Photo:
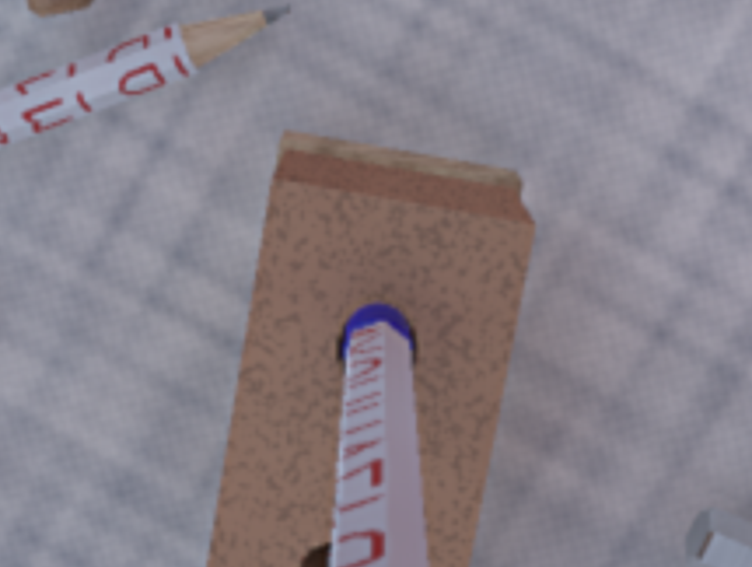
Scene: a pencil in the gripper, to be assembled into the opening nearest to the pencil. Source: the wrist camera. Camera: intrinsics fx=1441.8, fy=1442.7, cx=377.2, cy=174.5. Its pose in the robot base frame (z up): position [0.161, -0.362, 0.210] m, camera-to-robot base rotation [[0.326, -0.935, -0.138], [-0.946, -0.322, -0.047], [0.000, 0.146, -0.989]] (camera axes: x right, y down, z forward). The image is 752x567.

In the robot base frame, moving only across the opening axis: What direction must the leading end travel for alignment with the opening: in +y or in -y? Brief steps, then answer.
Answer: Move right ≈ 0.0 mm, along [0.33, -0.95, 0.00]
Move down in the image ≈ 2.1 mm, along [-0.95, -0.33, 0.00]
y: 0.0 × -0.95 + 2.1 × -0.33 = -0.7 mm
So: -y
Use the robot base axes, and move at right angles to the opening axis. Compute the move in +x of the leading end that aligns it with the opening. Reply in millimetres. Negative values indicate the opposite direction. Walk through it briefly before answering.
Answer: Move right ≈ 0.0 mm, along [0.33, -0.95, 0.00]
Move down in the image ≈ 2.1 mm, along [-0.95, -0.33, 0.00]
x: 0.0 × 0.33 + 2.1 × -0.95 = -2.0 mm
So: -2.0
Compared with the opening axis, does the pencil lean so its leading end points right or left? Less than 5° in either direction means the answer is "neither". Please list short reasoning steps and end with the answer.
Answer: Leading end at (377, 332)
50 mm back along its center line: (377, 478)
If it were straight, that would be at (377, 478)
The difference has a component of 0.0 px left
At about 11.53 px/mm, that's 0.0 / 11.53 = 0.0 mm
Its tail end leans asin(0.0 / 50) = 0° that way
So: neither
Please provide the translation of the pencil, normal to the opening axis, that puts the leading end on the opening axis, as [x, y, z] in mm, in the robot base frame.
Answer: [-2.0, -0.7, 0.0]
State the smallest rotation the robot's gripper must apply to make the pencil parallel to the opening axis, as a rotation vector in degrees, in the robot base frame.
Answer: [0, 0, 0]
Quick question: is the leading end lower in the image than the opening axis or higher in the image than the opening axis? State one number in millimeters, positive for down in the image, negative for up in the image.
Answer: -2.1
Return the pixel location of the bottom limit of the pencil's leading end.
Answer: (377, 355)
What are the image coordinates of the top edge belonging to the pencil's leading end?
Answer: (377, 309)
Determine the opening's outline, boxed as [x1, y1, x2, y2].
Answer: [338, 310, 417, 387]
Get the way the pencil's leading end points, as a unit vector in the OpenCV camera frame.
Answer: [0.00, -0.15, 0.99]
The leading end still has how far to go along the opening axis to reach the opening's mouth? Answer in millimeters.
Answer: 0.1 mm
